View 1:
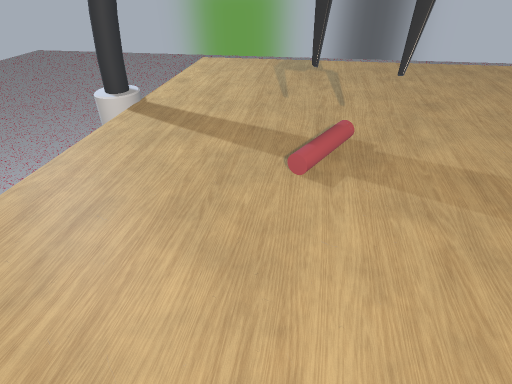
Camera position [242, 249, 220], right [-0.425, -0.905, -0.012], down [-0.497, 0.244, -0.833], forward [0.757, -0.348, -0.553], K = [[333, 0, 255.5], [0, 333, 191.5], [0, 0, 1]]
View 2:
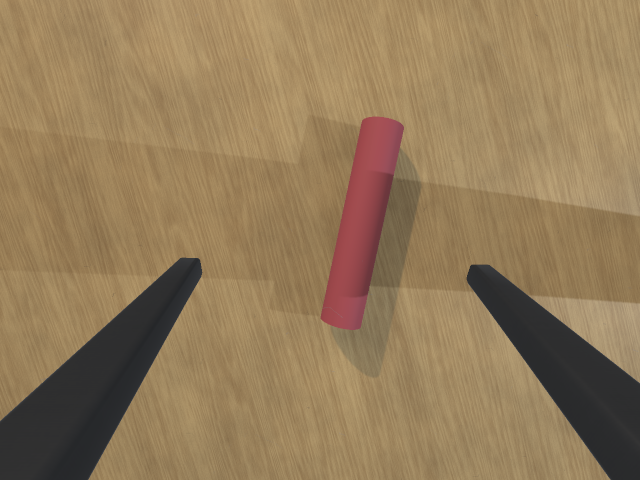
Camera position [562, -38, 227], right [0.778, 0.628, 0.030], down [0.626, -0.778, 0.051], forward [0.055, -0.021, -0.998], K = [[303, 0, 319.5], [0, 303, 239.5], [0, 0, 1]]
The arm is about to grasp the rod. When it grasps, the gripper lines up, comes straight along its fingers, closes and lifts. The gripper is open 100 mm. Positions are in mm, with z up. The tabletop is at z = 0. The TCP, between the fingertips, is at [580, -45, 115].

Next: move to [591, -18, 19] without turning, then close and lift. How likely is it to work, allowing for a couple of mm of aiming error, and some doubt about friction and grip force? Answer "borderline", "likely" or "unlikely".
likely

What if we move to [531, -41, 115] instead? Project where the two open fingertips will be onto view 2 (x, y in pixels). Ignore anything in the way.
[99, 172] and [376, 181]
